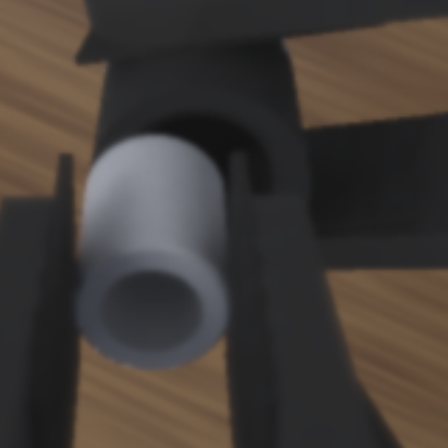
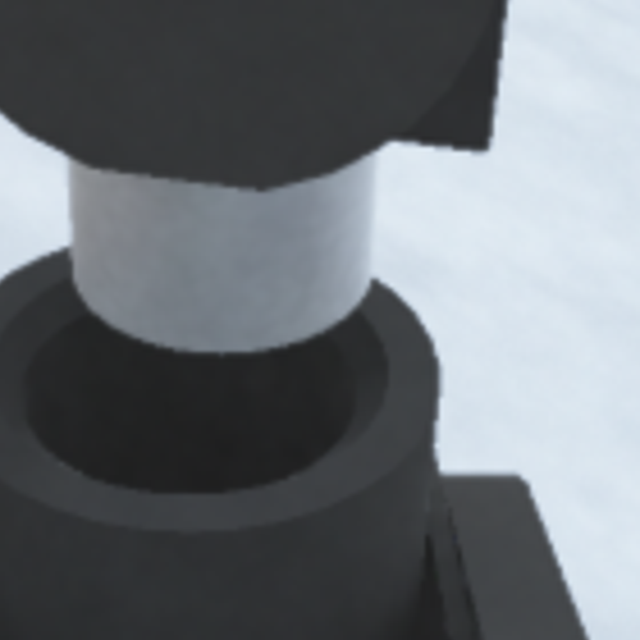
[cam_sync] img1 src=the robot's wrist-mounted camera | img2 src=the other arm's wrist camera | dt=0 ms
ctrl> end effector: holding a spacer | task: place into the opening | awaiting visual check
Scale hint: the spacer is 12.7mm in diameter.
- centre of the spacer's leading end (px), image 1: [154, 196]
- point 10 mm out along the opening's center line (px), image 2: [189, 156]
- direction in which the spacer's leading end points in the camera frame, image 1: [0.02, -0.52, 0.85]
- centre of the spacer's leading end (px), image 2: [222, 261]
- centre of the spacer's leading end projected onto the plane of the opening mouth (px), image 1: [155, 182]
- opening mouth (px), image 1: [199, 188]
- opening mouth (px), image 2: [189, 364]
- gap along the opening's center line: 0.25 cm
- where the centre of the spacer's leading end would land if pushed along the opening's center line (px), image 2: [222, 309]
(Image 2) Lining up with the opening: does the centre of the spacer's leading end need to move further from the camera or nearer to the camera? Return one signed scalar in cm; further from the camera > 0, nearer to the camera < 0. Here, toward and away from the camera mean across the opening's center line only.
-0.39
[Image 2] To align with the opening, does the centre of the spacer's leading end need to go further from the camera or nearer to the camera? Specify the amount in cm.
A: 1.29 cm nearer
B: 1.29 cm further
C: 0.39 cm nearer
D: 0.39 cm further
C
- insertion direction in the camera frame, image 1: [0.04, -0.51, 0.86]
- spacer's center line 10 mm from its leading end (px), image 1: [153, 258]
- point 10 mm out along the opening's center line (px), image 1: [199, 246]
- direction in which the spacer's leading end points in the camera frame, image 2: [0.02, 0.77, 0.64]
